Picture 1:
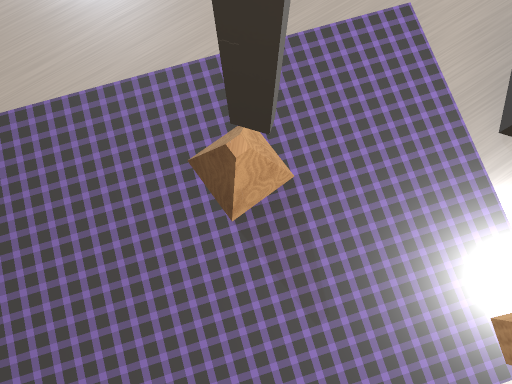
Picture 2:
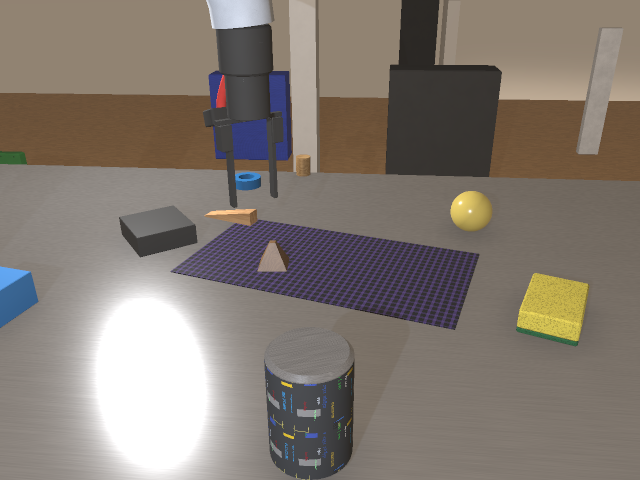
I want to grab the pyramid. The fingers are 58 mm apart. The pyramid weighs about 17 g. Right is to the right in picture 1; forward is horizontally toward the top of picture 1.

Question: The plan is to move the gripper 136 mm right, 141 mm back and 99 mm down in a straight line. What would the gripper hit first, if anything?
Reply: The wedge
